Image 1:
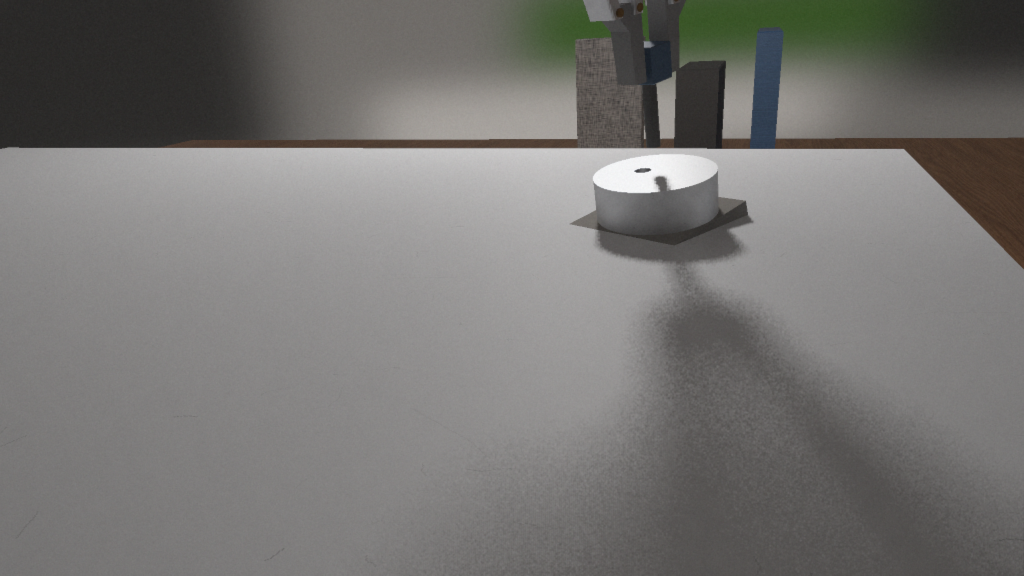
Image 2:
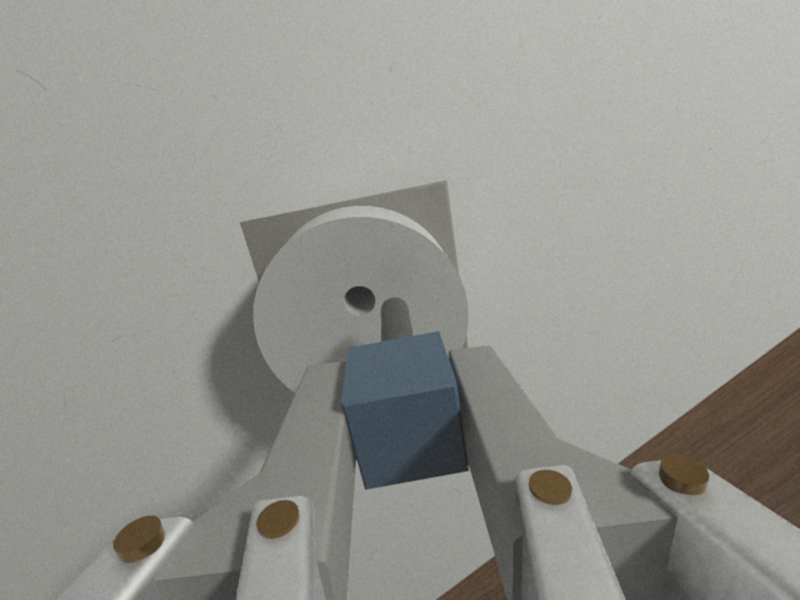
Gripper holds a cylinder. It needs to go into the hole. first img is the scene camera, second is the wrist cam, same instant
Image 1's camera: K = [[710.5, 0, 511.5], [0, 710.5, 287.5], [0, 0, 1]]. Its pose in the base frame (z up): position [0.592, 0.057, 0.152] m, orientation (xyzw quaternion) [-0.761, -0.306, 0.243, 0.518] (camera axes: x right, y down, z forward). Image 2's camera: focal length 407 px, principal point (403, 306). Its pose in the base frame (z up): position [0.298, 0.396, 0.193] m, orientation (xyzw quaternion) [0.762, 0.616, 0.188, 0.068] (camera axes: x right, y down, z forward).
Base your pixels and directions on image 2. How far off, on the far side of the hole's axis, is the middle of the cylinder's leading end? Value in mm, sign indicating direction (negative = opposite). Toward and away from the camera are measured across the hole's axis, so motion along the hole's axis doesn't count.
-0.7

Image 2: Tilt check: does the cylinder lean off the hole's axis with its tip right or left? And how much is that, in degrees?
1° right

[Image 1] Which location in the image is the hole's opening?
(642, 170)

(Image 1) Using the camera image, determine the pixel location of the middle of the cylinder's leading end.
(653, 146)

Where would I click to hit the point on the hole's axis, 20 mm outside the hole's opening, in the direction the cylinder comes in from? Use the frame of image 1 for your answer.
(640, 137)

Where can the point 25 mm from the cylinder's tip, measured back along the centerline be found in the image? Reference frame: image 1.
(650, 103)

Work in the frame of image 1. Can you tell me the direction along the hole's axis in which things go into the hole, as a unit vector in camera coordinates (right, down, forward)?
[0.14, 0.90, 0.42]

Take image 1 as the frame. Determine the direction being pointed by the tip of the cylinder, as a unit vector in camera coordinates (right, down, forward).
[0.16, 0.89, 0.44]

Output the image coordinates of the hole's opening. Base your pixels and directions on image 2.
(359, 300)

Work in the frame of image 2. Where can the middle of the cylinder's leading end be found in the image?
(394, 310)

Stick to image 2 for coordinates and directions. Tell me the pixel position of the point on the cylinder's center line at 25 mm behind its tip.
(398, 348)

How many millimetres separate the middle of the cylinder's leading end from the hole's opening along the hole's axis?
11.7 mm

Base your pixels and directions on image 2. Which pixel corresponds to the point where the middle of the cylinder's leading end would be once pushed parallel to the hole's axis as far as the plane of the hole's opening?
(392, 297)

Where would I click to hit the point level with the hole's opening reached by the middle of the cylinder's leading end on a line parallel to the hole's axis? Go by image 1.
(654, 165)

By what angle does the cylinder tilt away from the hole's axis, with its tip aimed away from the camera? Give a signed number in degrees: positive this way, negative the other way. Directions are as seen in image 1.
1

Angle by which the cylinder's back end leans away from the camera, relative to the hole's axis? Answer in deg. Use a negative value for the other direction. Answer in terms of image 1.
-1
